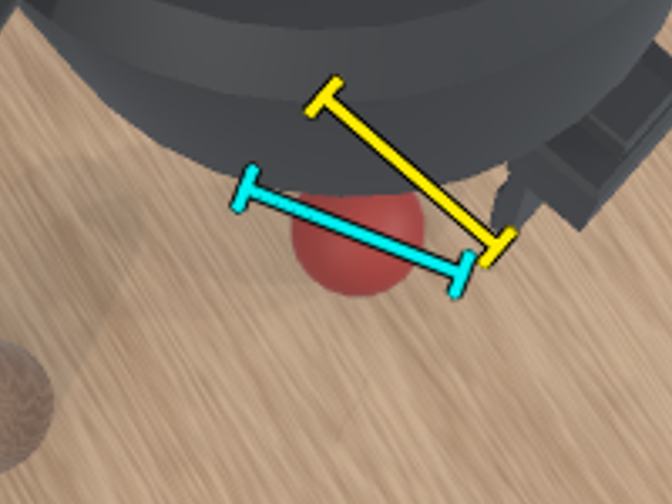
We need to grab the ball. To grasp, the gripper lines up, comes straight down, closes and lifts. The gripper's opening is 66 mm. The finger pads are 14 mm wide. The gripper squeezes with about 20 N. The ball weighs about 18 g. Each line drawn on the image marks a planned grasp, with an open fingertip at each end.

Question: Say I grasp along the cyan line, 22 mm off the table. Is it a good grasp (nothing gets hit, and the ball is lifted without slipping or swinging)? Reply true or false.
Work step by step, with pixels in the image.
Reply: Open fingertips: (245, 188) and (461, 274)
Way in: clear.
The fingers overlap it by 16 mm from their tips.
Width at the pads: 36 mm
Once gripped, the pads press on it about 10° from head-on.
Weight: about 18 g
Center of mass: (358, 229), 1 mm horizontally from the middle of where it's gripped
The pads can hold that.
Answer: true
